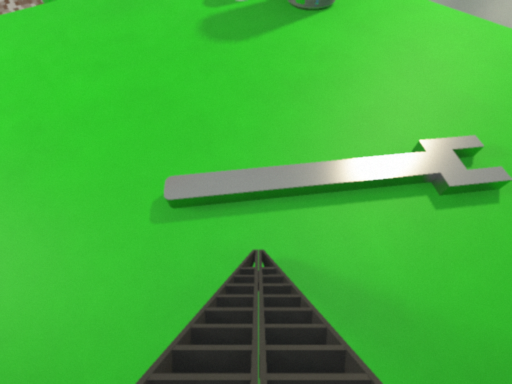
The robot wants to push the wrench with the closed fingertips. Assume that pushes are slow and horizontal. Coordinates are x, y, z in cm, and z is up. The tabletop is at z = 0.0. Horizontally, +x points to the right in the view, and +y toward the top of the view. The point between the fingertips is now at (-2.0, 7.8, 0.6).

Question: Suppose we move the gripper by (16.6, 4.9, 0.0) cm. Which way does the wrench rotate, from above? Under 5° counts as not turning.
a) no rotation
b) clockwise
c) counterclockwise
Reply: a

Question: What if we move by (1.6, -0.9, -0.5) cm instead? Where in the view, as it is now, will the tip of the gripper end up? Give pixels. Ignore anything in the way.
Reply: (286, 273)

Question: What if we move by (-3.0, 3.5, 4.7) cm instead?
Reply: (197, 151)

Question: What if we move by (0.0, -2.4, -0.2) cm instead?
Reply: (258, 300)

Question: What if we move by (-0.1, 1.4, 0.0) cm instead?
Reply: (257, 231)

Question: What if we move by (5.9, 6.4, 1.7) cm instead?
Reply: (348, 149)
